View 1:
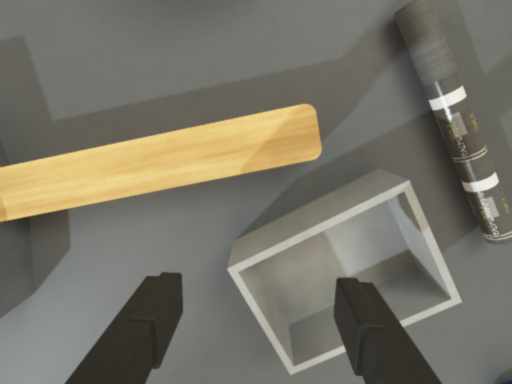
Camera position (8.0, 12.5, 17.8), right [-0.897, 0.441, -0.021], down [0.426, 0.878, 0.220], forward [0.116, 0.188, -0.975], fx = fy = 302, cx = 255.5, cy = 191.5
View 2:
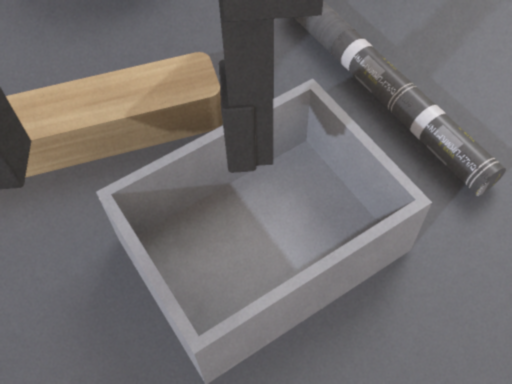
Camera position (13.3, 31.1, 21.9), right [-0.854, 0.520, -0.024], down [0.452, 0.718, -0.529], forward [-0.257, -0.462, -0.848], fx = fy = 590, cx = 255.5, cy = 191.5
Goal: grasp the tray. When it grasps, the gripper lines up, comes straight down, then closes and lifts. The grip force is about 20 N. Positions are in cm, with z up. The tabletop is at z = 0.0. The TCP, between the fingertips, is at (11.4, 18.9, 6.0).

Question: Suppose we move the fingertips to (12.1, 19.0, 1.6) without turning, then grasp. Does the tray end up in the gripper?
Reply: Yes.
